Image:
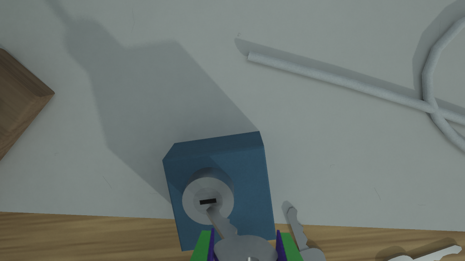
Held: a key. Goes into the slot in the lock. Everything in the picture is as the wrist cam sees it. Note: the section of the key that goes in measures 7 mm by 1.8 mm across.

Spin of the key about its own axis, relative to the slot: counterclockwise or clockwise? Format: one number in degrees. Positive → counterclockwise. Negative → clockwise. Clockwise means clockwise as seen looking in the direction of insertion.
-10

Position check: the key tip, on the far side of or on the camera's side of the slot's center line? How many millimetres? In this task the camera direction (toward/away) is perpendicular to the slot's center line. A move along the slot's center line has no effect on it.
Far side, 2.1 mm

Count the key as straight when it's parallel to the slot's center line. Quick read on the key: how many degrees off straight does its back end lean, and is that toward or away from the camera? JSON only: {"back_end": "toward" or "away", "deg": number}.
{"back_end": "toward", "deg": 7}

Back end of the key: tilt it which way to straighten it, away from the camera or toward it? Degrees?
Away from the camera, 7°

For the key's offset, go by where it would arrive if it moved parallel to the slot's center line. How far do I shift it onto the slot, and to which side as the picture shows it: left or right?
2.2 mm to the left

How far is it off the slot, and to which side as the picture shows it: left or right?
2.2 mm to the right

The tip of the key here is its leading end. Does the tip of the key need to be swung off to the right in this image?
Yes.
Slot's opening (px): (208, 201)
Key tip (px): (212, 208)
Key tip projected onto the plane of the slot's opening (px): (212, 206)
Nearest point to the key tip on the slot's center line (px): (207, 203)
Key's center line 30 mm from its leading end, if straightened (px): (205, 250)
